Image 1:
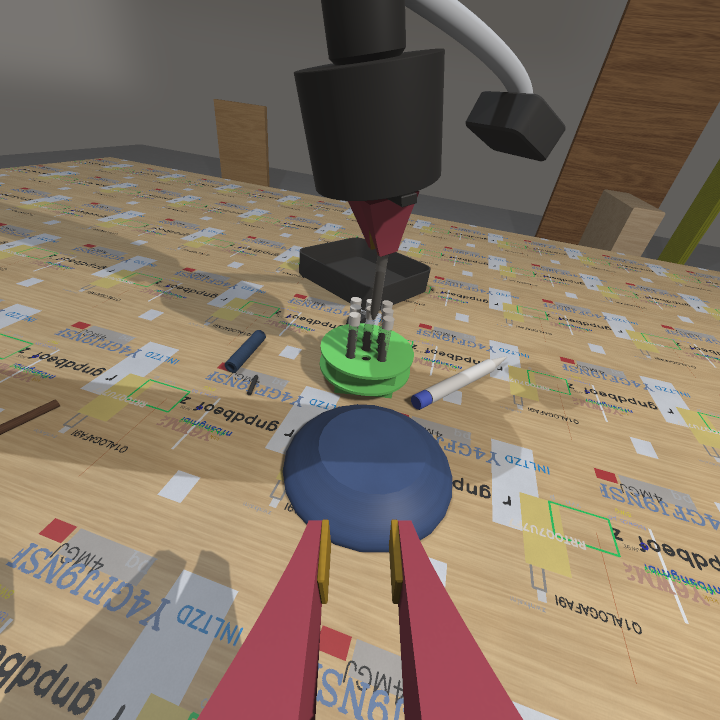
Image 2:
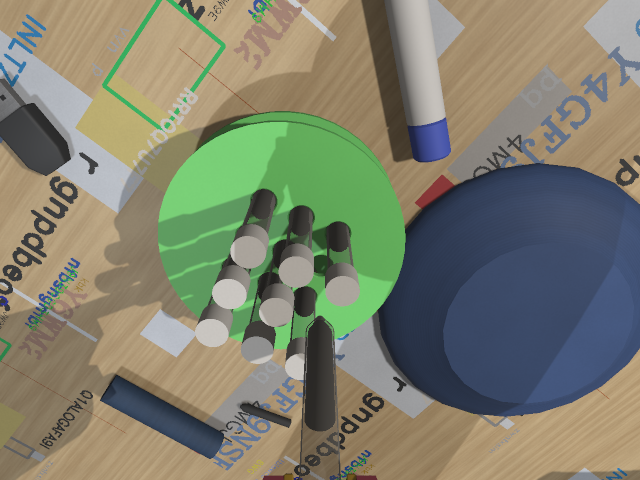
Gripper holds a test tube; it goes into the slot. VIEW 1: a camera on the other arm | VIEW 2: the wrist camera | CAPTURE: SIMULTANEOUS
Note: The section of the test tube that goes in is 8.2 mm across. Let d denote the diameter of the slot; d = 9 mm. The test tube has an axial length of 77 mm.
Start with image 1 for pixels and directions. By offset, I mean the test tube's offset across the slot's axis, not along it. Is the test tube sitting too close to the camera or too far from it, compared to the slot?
Too far

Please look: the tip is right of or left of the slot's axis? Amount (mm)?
1 mm right

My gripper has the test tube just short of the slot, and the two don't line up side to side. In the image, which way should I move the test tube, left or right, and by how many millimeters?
Left, 1 mm
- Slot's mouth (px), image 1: (365, 357)
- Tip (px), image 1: (373, 320)
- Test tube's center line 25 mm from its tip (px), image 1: (377, 293)
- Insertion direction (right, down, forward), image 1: [-0.11, 0.80, 0.59]
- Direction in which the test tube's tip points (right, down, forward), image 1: [-0.11, 0.80, 0.59]
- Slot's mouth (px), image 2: (320, 266)
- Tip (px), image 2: (320, 318)
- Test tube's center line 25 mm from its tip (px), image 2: (320, 370)
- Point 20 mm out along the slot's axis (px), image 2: (321, 292)
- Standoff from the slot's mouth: 39 mm
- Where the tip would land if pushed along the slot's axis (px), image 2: (320, 261)
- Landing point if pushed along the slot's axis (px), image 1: (367, 356)
